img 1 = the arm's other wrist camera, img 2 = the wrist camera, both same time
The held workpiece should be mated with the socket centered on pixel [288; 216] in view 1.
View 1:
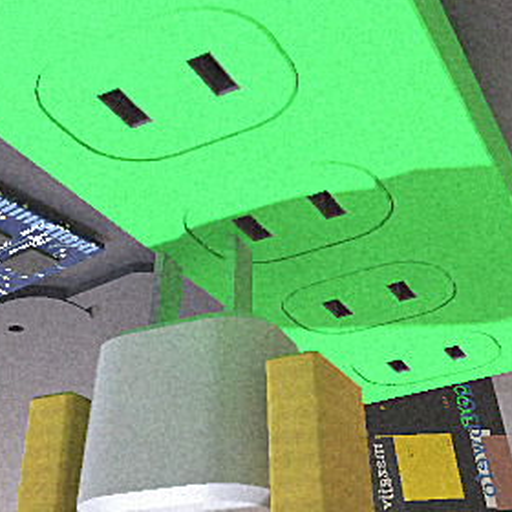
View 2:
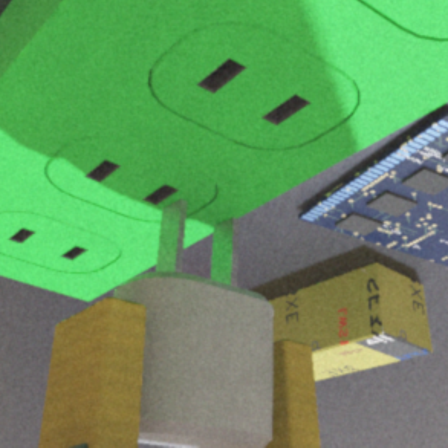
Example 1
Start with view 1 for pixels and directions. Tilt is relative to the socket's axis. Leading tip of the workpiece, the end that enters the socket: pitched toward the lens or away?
Away

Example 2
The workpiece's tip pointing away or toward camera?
away

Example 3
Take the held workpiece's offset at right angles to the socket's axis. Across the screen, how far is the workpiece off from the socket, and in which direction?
13.7 mm to the left

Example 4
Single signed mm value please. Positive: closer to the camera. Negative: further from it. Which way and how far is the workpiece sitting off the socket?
-7.2

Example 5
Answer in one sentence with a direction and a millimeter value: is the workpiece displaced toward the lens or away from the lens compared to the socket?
It is displaced 7.2 mm away from the lens.

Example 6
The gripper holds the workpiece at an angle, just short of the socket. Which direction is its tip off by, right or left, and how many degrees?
Right, 5 degrees

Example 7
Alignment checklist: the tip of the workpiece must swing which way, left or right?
left
